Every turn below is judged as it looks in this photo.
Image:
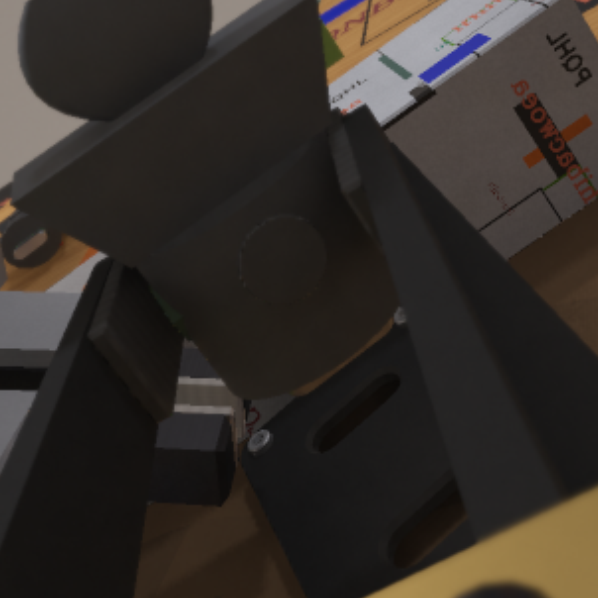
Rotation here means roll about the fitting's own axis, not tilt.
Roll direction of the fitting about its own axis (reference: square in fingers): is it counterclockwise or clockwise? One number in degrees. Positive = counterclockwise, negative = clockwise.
17
